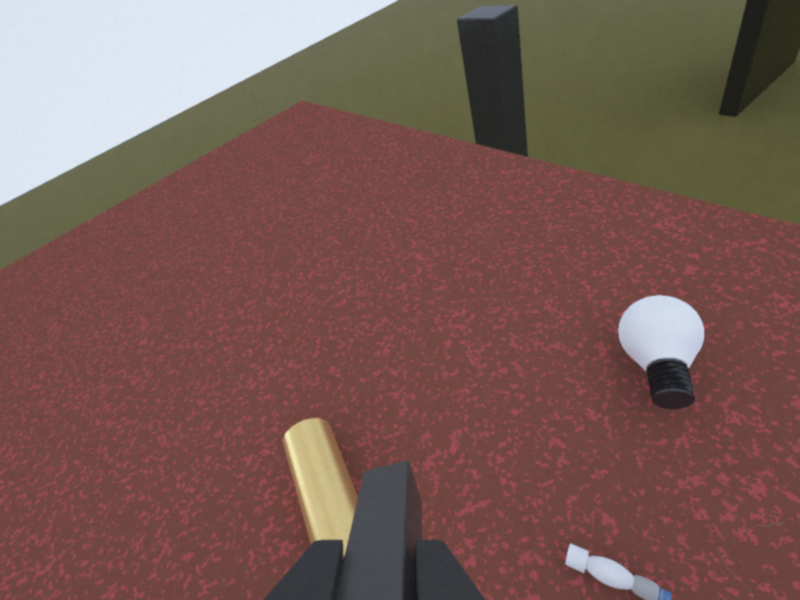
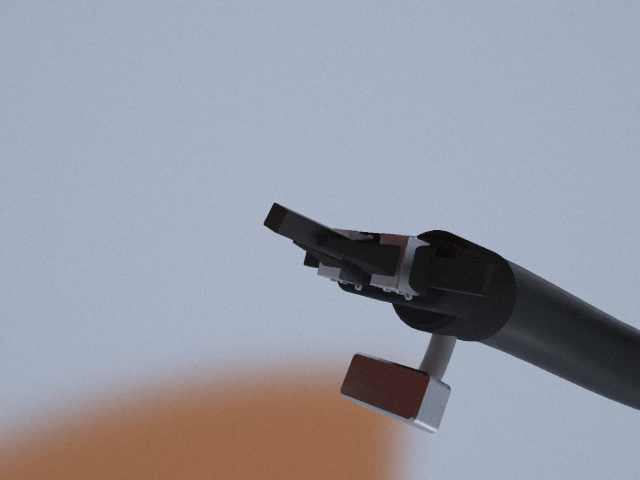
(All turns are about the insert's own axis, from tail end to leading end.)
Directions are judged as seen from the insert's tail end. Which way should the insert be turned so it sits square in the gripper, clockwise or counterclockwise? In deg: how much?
17 degrees clockwise
